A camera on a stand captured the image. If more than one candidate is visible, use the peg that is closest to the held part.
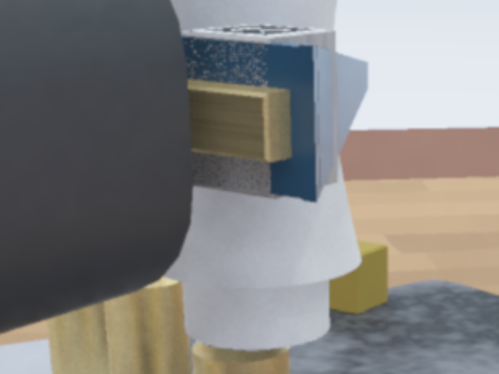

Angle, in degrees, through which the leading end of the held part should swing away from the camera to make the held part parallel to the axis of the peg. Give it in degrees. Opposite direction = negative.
0
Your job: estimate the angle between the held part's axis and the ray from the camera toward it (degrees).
73°
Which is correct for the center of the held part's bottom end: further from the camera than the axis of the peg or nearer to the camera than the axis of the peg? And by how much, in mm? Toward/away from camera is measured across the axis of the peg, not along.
nearer, 1 mm
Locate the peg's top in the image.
(240, 337)
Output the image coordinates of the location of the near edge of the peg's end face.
(240, 349)
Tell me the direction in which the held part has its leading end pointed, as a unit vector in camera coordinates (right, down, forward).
[-0.01, 0.92, 0.40]
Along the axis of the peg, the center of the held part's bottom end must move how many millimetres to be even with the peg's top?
2 mm
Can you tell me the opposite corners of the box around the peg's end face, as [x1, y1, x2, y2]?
[200, 326, 279, 349]
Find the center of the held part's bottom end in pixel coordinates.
(257, 328)
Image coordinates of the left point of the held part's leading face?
(185, 330)
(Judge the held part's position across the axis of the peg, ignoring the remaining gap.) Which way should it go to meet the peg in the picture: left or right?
Left
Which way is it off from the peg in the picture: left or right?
Right
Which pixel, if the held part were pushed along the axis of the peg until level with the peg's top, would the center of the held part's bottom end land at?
(258, 338)
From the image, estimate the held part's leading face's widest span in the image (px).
144 px
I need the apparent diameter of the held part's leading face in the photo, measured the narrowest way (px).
43 px
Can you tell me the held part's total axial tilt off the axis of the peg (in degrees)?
0°
